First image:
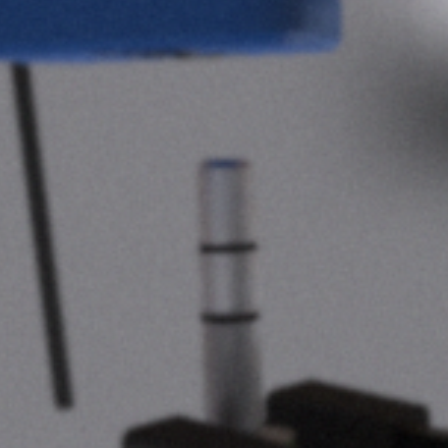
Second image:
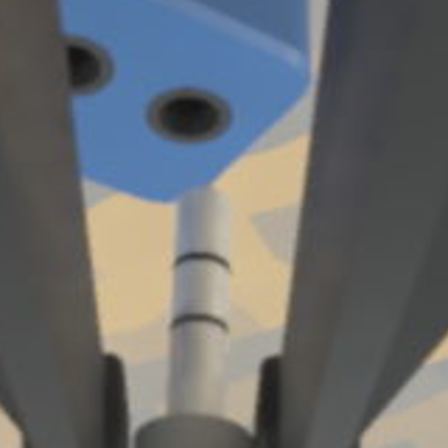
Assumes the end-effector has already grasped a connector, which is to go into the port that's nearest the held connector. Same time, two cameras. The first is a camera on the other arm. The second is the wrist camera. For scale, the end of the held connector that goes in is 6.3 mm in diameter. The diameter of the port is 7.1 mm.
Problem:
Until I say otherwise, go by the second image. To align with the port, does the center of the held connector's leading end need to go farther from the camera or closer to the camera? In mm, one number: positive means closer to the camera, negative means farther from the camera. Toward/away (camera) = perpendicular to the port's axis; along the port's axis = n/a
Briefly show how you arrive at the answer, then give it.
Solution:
The second image: tip at (204, 197), port at (188, 116)
The first image: tip at (224, 159), port at (203, 56)
Let g be the gap along the axis, d the offset away from the second image's camera, and s the offset to the right in the second image
s ≈ 1.8 mm
In the second image it looks 8.4 mm out along the axis: 0.8 g + 0.6 d = 8.4
In the first image it looks 1.9 mm across the axis (right is positive): -0.75 d + 0.66 s = 1.9
Solving: g = 11.2 mm, d = -0.9 mm
So: -0.9
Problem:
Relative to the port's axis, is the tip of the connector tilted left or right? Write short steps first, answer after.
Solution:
Tip at (204, 197)
20 mm back along its center line: (197, 357)
If it were straight, that would be at (204, 359)
The difference has a component of 6.3 px left
At about 9.26 px/mm, that's 6.3 / 9.26 = 0.7 mm
Its tail end leans asin(0.7 / 20) = 2° that way, so its tip points right
So: Right
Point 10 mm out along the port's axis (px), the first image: (206, 148)
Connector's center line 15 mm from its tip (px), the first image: (229, 297)
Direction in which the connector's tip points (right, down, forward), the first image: [-0.03, -1.00, 0.01]
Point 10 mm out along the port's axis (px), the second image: (188, 193)
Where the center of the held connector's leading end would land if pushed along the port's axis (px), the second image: (204, 111)
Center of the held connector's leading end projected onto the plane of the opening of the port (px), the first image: (220, 55)
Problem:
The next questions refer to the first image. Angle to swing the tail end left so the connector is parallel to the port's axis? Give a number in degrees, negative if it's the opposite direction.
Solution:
0
